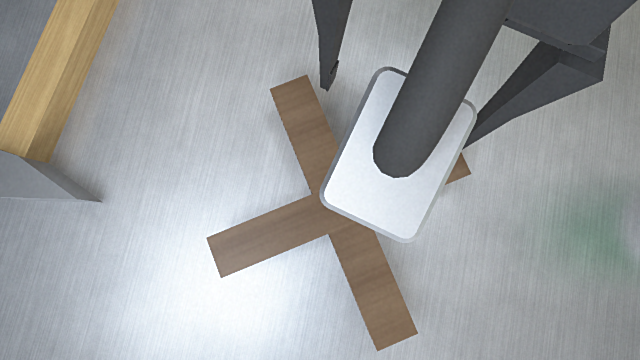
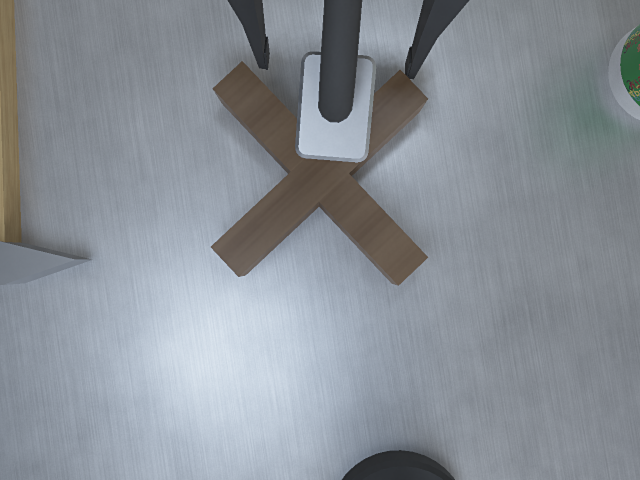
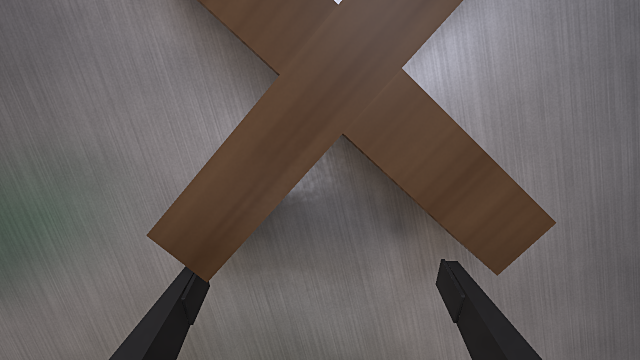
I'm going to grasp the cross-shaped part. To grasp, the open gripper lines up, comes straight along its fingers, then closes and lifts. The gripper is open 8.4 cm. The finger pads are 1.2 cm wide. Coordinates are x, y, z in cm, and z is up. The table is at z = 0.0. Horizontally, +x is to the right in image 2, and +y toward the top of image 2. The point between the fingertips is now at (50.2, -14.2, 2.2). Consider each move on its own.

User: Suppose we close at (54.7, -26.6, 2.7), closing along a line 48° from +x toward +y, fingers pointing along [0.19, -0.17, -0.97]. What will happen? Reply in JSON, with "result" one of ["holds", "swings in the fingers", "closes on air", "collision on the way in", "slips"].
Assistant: {"result": "holds"}

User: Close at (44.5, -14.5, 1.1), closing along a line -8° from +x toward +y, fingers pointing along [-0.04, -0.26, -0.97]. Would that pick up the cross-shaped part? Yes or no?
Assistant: No

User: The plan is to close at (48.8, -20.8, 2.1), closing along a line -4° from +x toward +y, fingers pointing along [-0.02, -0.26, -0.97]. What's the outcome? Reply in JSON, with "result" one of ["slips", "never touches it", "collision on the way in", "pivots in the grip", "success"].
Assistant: {"result": "success"}

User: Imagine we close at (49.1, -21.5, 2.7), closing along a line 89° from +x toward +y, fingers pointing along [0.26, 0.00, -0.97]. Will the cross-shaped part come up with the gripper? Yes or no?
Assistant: Yes
